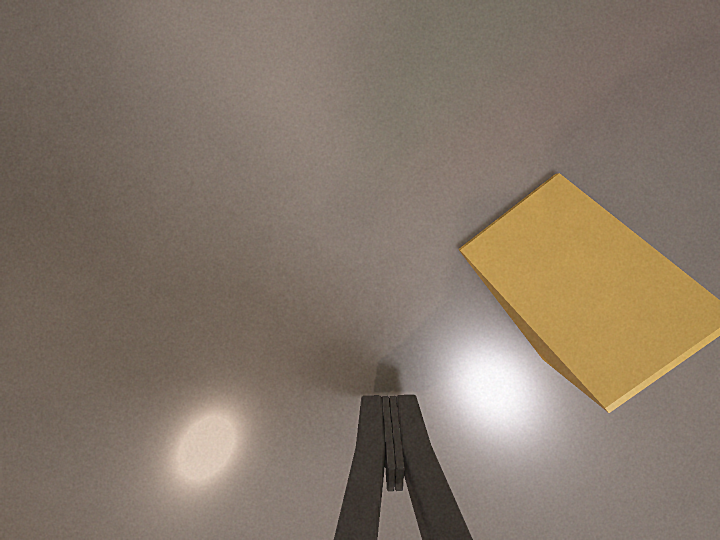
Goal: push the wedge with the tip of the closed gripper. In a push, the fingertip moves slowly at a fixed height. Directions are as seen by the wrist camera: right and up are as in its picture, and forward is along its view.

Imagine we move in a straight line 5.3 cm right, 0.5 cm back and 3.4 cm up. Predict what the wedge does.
It slides along with almost no turn.
